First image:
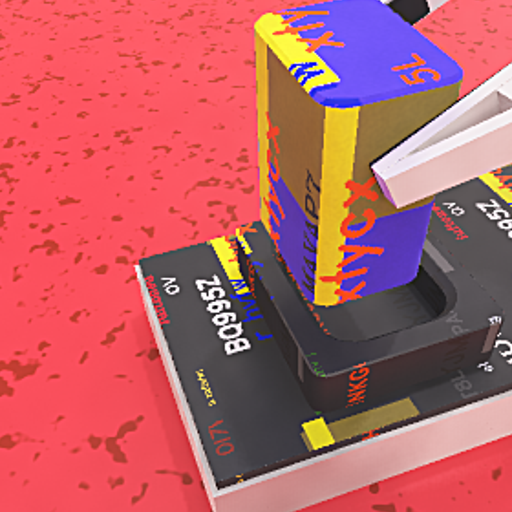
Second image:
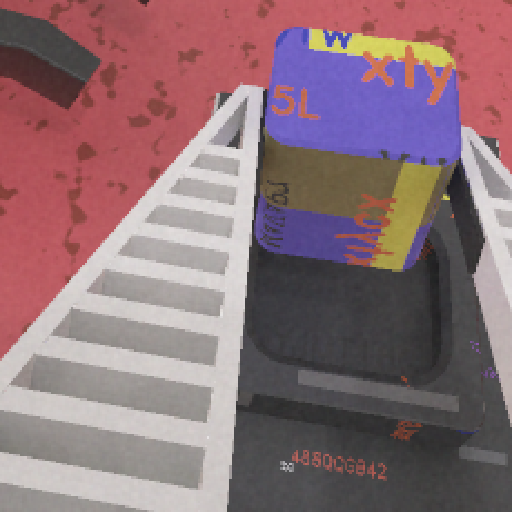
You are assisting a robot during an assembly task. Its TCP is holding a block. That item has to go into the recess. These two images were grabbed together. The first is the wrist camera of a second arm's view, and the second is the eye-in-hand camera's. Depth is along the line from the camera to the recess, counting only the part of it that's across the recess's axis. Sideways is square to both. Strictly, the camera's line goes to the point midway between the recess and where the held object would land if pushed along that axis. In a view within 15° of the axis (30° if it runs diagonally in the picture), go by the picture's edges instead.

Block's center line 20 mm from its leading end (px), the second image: (348, 156)
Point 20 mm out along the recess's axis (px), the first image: (365, 199)
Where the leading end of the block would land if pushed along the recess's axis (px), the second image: (327, 232)

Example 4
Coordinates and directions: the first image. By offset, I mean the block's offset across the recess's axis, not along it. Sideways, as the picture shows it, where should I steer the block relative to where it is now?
Further right

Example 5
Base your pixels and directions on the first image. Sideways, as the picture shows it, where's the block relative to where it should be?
Too far left
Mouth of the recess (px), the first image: (358, 267)
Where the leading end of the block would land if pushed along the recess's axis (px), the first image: (331, 292)

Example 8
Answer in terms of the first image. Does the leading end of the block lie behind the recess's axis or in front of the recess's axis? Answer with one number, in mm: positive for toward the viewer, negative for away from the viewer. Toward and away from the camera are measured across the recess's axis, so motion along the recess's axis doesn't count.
9

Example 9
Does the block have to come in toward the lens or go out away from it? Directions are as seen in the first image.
out

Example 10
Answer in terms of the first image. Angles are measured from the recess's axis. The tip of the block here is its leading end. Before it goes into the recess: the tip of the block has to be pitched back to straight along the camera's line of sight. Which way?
Toward the lens
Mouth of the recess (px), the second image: (349, 281)
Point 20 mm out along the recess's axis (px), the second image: (366, 242)
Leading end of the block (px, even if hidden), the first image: (334, 244)

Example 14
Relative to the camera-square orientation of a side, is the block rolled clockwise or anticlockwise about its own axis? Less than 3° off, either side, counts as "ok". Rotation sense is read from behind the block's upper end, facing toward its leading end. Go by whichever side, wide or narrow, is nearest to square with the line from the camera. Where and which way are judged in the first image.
Anticlockwise
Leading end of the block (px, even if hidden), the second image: (337, 203)

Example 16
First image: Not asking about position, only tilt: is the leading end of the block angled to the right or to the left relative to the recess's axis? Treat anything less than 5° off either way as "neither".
neither

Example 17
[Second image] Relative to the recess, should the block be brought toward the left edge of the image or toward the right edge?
It should be brought toward the right edge.

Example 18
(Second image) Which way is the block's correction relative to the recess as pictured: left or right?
Right
